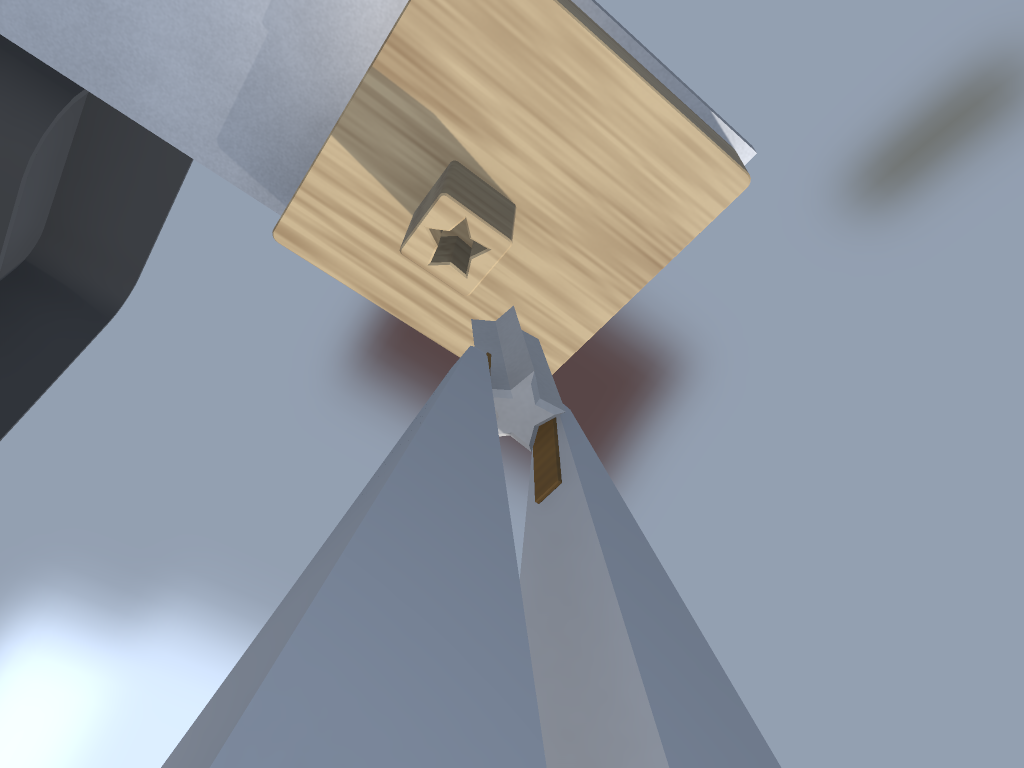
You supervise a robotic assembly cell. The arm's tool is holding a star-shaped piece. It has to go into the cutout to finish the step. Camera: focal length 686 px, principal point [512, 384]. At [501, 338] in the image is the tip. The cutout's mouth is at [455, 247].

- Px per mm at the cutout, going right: 4.8
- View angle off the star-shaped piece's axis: 21°
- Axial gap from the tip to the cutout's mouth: 31 mm
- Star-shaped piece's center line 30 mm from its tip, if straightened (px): [487, 457]
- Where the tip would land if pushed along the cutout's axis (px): [510, 256]
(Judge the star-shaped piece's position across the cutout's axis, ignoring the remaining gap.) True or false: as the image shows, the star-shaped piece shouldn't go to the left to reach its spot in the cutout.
False
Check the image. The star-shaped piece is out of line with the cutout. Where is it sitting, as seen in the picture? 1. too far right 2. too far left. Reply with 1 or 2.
1
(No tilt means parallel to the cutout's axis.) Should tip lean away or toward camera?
toward
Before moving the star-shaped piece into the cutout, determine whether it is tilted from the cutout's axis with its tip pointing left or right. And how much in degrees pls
Left, 5°
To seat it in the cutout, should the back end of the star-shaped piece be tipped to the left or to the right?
left
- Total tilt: 17°
